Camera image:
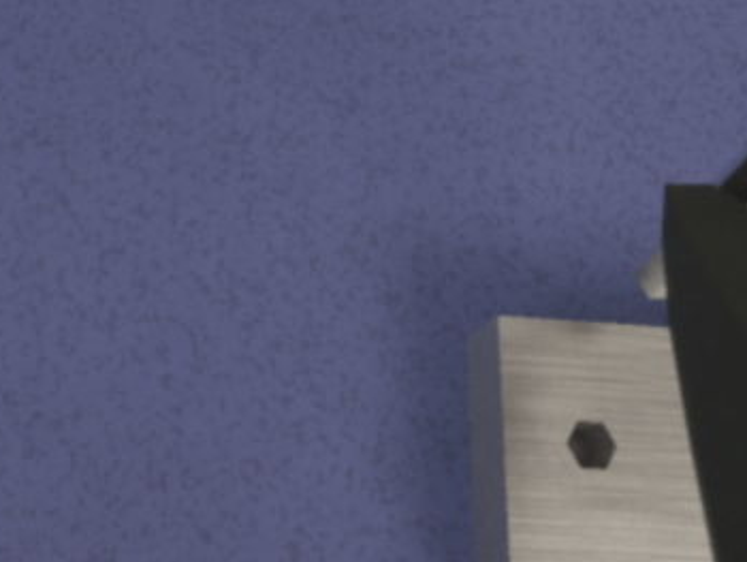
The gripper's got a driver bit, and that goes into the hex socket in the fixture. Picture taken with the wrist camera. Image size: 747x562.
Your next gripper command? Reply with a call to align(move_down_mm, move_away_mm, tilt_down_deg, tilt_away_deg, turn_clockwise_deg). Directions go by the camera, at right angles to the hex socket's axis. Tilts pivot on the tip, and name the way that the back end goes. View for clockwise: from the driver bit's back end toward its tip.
align(15.0, -12.9, 4, 9, 0)
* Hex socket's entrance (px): (591, 445)
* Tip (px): (659, 276)
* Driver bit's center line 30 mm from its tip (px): (730, 207)
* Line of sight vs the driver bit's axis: 20°
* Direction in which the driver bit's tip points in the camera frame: [0.07, 0.42, 0.91]
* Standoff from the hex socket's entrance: 12.6 mm
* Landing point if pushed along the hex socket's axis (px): (619, 298)
